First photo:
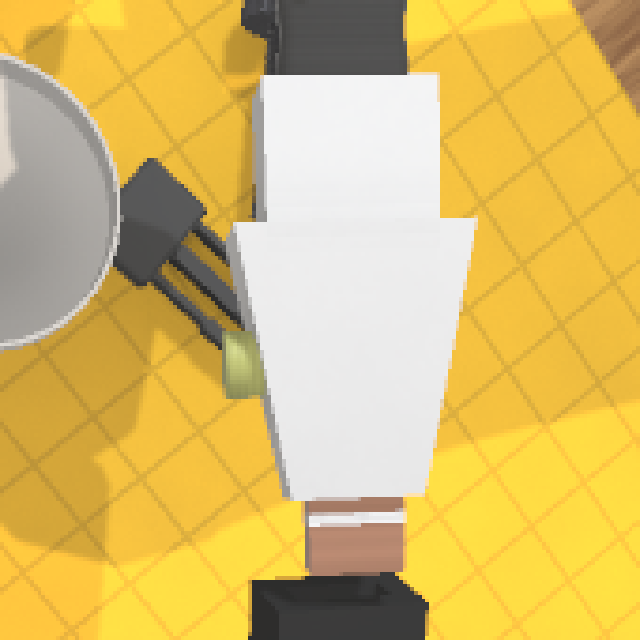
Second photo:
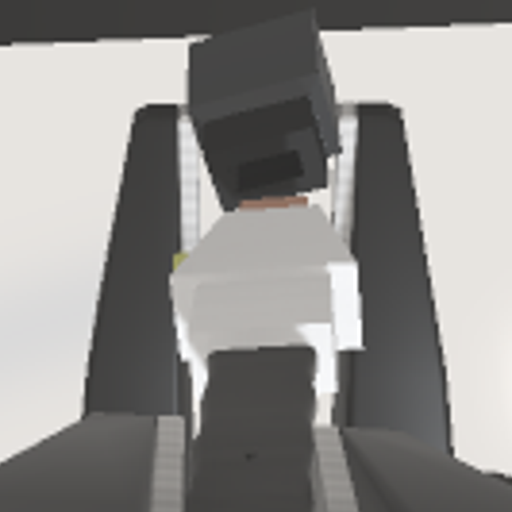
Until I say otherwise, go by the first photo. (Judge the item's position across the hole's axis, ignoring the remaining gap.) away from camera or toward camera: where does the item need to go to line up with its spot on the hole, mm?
away from camera, 3.1 mm
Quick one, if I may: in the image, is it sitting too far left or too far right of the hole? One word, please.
right
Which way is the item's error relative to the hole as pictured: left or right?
Right
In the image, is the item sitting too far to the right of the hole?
Yes
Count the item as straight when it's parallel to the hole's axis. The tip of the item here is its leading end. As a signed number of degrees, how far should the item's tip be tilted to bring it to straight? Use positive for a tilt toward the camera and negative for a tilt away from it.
-12.1°
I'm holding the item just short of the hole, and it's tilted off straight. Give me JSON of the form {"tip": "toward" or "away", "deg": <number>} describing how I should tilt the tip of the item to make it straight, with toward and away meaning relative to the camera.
{"tip": "away", "deg": 12.1}
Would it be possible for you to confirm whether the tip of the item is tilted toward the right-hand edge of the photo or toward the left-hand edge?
It is tilted toward the right-hand edge.
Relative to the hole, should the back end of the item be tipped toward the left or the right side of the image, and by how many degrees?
Toward the right side, 4.6 degrees
